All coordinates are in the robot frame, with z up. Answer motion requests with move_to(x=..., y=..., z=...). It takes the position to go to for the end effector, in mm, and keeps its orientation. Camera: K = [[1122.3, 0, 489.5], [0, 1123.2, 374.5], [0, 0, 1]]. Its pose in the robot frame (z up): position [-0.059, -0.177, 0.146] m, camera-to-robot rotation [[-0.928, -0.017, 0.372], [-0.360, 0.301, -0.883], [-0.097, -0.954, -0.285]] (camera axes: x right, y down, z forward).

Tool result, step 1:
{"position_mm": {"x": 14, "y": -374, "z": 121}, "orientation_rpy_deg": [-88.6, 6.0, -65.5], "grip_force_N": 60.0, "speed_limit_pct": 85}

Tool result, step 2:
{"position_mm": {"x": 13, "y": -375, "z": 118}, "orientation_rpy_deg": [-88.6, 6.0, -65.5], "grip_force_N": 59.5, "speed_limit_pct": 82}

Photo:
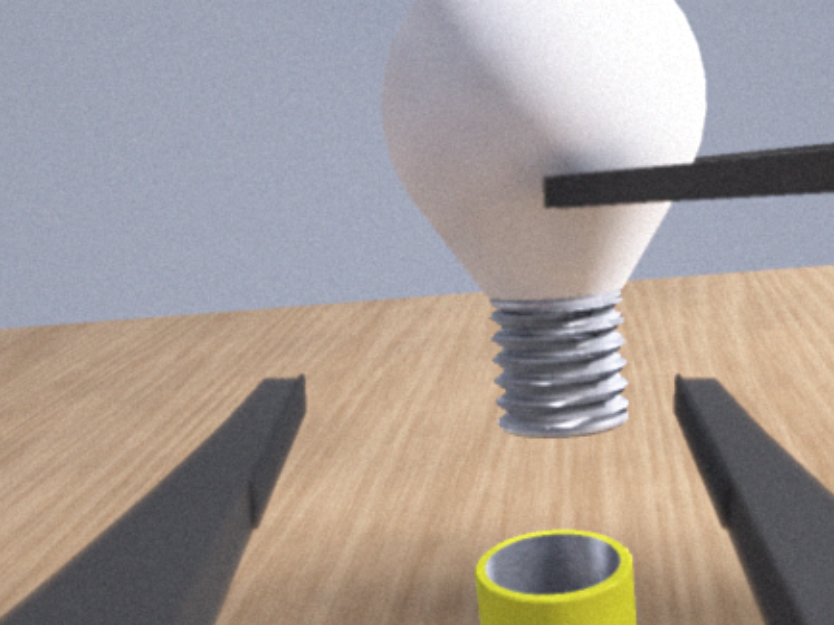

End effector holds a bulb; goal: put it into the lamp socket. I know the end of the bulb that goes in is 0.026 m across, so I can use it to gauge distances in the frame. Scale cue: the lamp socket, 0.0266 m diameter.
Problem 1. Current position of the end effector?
{"x": 13, "y": -375, "z": 118}

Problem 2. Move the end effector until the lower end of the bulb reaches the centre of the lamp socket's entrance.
move_to(x=15, y=-369, z=91)

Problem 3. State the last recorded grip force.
59.5 N
